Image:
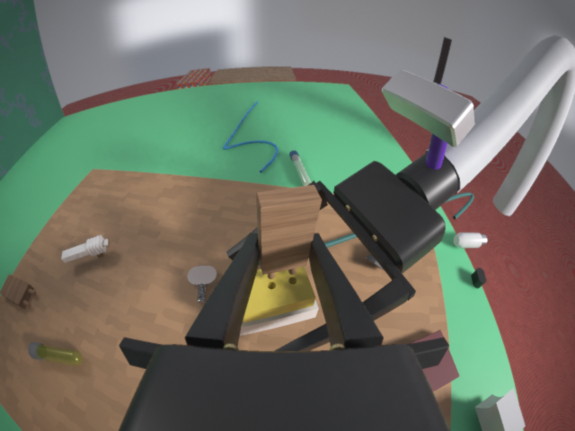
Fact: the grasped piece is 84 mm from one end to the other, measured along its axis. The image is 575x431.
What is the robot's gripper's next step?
Tilt the grasped piece's tail end 2 degrees left, pivoting on its tip. Move the grasped piece 6 mm closer to the camera. Then slide it straight in.
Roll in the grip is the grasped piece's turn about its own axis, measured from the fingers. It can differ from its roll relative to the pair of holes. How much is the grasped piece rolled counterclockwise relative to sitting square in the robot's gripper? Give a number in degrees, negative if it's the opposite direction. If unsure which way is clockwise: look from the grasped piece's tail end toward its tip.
15
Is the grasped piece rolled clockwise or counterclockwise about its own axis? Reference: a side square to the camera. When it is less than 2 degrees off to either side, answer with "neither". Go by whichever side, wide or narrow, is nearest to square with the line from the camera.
counterclockwise
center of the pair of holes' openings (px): (282, 283)
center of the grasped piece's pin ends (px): (281, 274)
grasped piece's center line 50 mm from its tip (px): (285, 235)
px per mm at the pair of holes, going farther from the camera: 1.1
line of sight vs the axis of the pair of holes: 28 degrees
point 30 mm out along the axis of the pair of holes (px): (282, 262)
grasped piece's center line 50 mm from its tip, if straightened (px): (282, 234)
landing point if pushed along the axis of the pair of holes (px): (281, 276)
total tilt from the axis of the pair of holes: 2 degrees
